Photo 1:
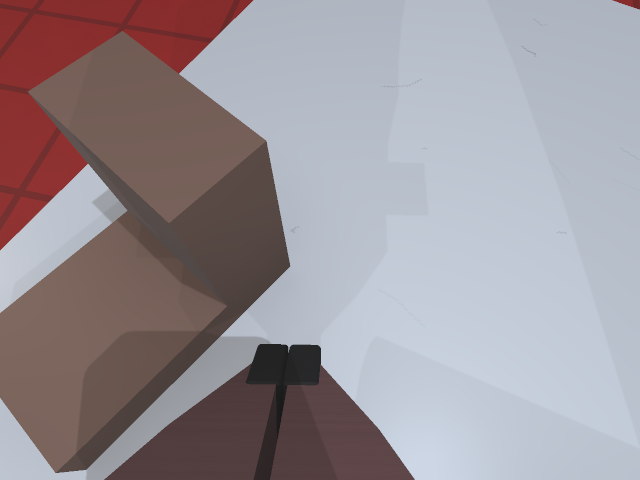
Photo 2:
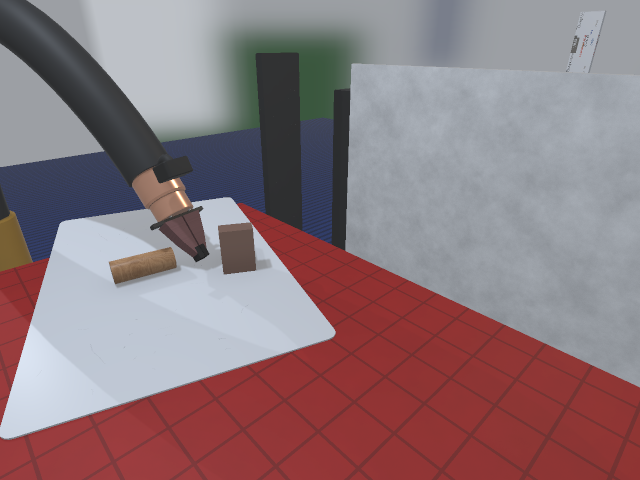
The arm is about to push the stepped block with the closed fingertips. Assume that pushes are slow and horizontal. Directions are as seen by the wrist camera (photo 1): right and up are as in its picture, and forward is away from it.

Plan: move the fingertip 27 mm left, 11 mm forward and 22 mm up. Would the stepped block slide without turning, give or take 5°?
Yes.
